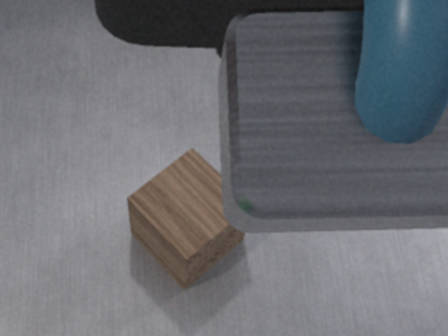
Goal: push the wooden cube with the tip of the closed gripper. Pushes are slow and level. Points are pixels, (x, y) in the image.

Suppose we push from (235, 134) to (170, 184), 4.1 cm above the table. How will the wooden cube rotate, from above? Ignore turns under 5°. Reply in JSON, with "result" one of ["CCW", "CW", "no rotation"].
{"result": "CCW"}
